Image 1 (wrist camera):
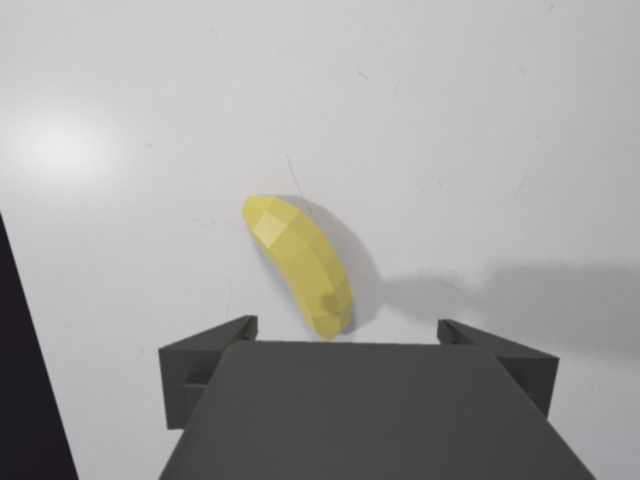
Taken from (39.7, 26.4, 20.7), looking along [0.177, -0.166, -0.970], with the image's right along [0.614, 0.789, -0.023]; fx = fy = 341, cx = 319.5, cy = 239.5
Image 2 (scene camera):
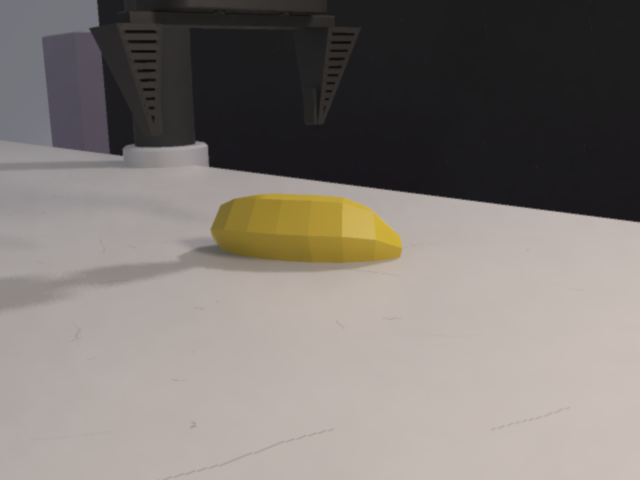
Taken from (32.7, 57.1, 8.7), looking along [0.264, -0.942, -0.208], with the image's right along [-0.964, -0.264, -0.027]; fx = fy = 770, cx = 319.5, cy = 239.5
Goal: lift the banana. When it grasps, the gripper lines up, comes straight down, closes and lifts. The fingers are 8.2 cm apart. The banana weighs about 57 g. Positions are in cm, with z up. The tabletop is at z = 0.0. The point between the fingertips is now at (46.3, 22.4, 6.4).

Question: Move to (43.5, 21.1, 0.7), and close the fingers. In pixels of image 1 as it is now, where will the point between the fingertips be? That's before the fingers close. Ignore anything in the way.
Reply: (297, 260)

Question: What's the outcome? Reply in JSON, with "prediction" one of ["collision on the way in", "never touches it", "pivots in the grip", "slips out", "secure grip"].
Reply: {"prediction": "secure grip"}

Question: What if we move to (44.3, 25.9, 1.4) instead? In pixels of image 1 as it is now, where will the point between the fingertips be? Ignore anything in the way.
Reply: (370, 226)

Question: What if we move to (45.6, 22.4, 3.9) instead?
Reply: (337, 294)
